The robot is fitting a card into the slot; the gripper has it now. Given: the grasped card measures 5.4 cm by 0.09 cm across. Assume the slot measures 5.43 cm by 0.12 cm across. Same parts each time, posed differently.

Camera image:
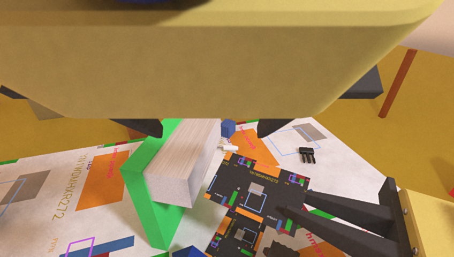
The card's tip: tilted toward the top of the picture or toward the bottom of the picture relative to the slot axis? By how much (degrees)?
Up, 11°

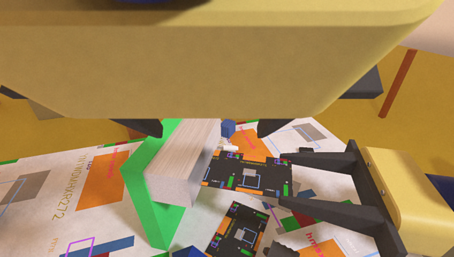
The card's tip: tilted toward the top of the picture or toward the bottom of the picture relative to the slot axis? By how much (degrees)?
0°

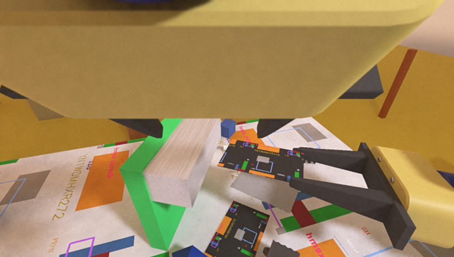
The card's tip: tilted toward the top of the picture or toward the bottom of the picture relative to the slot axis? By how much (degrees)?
Up, 4°

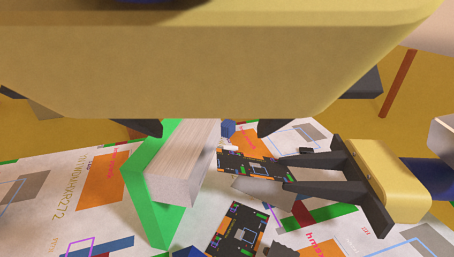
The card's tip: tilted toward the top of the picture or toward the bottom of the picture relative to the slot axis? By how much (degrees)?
Up, 1°

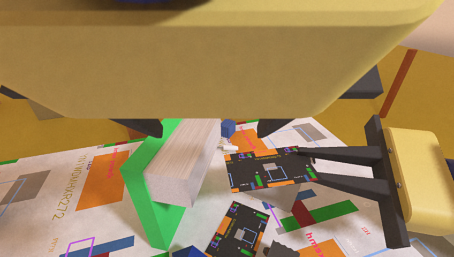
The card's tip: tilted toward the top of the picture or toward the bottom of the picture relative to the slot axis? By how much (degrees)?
Down, 16°
